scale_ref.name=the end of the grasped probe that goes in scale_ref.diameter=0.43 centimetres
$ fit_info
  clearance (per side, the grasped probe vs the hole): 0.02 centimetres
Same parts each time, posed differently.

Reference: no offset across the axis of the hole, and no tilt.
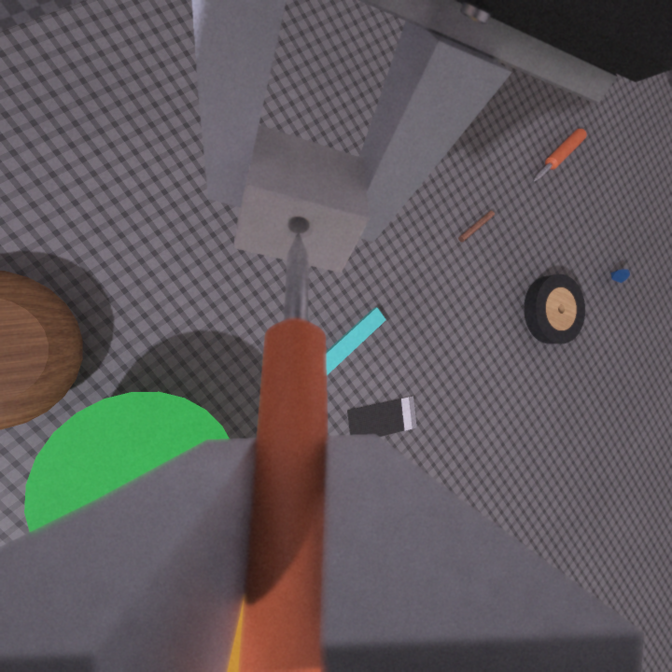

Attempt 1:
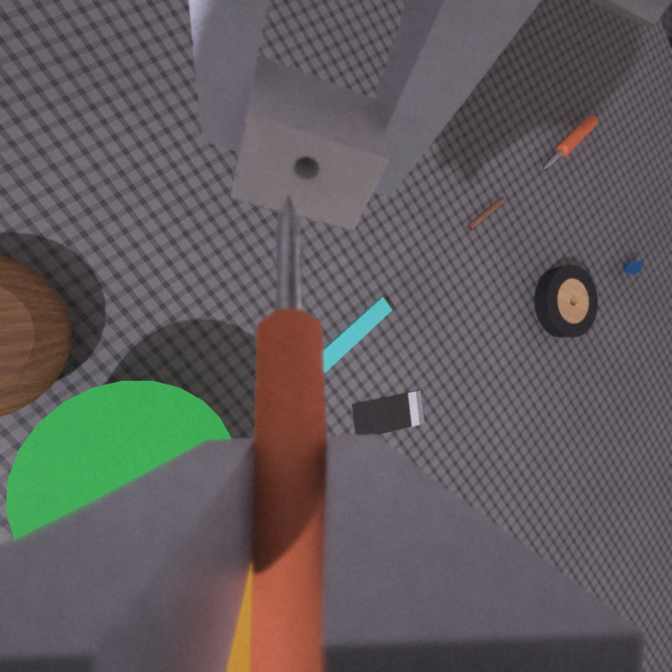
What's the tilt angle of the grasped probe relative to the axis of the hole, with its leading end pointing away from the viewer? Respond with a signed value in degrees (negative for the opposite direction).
-14
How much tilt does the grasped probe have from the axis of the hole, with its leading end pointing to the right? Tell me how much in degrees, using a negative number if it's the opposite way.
-3
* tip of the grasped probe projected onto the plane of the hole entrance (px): [288, 186]
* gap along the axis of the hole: 2.9 mm

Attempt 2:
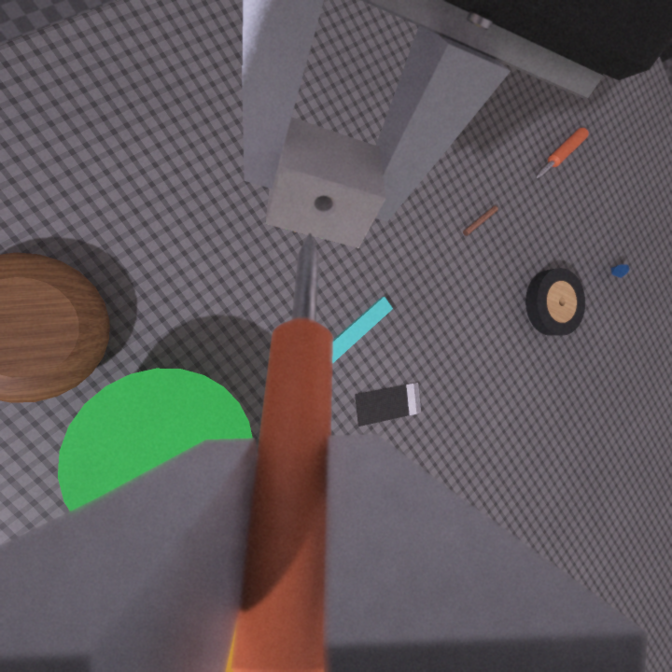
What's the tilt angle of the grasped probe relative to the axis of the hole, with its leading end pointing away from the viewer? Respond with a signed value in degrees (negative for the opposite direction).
0
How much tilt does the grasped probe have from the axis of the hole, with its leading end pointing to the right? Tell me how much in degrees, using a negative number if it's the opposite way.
2
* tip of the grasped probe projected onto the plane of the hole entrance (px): [311, 185]
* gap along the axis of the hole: 16.9 mm

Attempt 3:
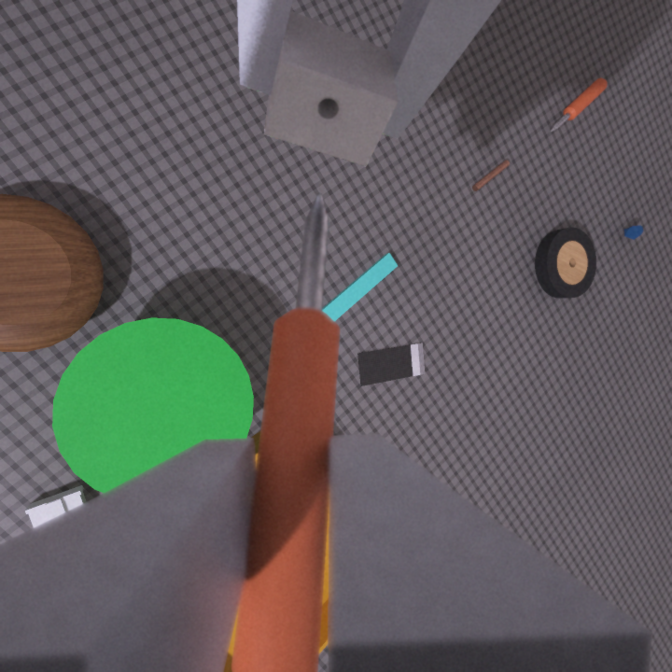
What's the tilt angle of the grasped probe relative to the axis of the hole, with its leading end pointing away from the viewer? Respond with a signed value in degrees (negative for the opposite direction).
-11
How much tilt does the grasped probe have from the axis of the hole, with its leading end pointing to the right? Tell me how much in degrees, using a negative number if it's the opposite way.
4
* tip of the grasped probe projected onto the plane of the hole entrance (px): [321, 108]
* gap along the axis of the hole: 27.6 mm

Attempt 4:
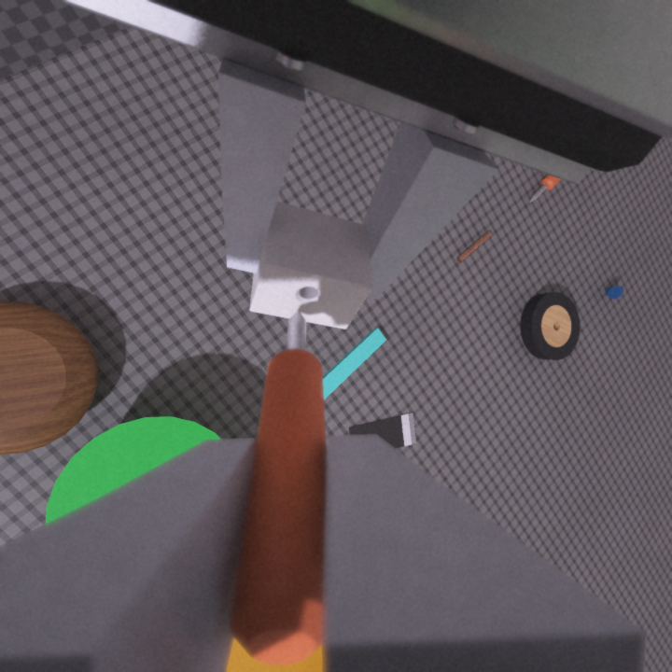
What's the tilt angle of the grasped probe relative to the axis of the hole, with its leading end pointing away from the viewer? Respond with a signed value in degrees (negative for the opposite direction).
26
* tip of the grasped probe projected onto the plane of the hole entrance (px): [297, 310]
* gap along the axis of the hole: 0.3 mm

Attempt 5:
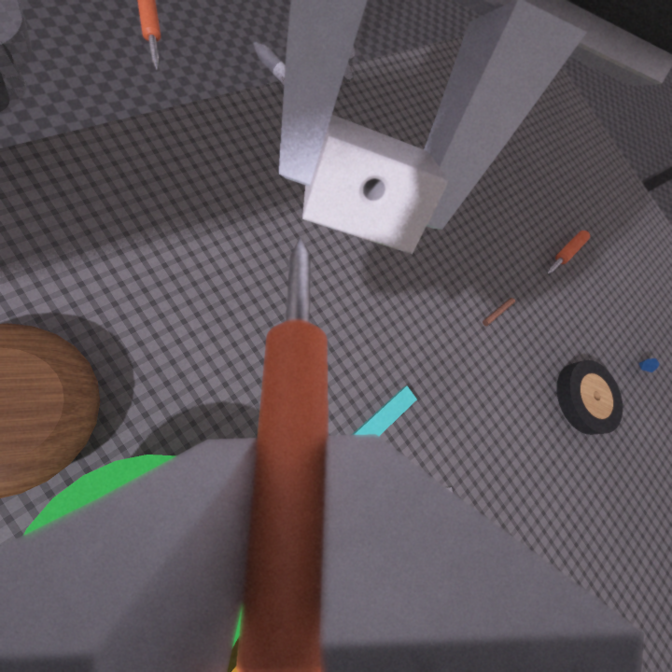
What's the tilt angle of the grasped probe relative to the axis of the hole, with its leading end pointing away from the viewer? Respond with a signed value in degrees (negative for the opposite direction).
-16
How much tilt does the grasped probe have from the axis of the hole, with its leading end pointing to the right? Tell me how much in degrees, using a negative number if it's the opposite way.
1
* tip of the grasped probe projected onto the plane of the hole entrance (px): [301, 234]
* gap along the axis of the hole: 2.1 mm
